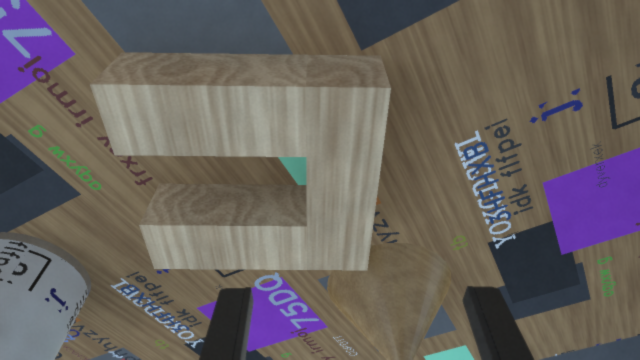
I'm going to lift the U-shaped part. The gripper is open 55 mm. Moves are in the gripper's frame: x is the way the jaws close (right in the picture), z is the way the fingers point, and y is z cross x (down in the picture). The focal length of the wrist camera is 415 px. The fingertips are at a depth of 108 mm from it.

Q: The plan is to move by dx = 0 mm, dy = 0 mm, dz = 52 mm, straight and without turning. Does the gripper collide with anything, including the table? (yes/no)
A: no
